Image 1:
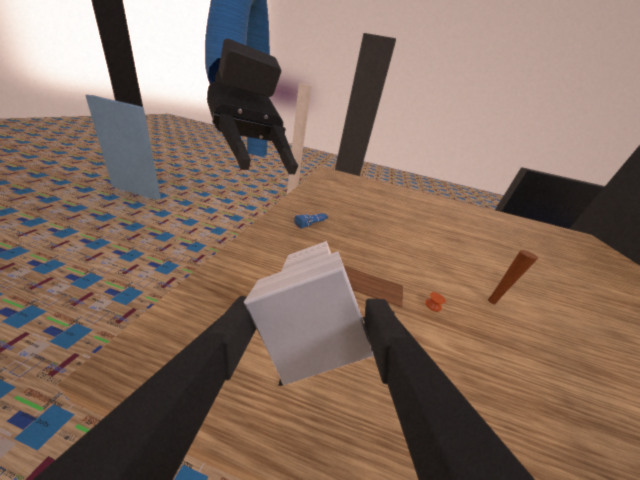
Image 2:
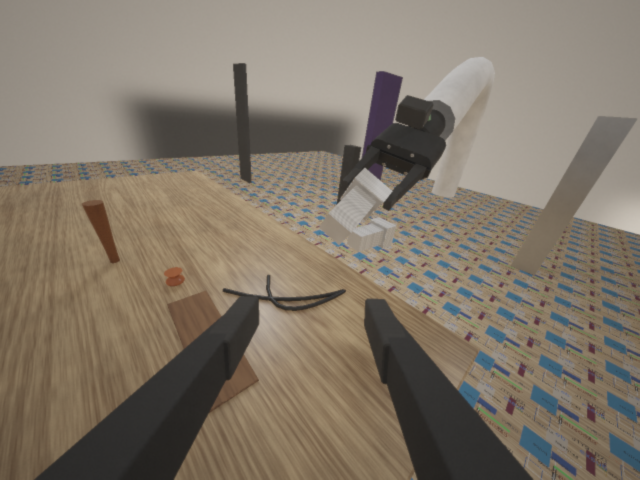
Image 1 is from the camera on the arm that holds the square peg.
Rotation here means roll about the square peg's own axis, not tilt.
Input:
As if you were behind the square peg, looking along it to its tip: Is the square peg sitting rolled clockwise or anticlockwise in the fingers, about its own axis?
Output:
Anticlockwise

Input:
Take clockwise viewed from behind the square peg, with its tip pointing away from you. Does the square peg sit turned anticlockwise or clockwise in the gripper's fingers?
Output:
Anticlockwise

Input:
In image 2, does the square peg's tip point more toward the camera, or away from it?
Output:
Toward

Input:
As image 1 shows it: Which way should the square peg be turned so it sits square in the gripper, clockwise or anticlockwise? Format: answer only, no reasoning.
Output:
Clockwise

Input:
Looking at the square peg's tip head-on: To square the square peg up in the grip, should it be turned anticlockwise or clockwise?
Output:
Anticlockwise
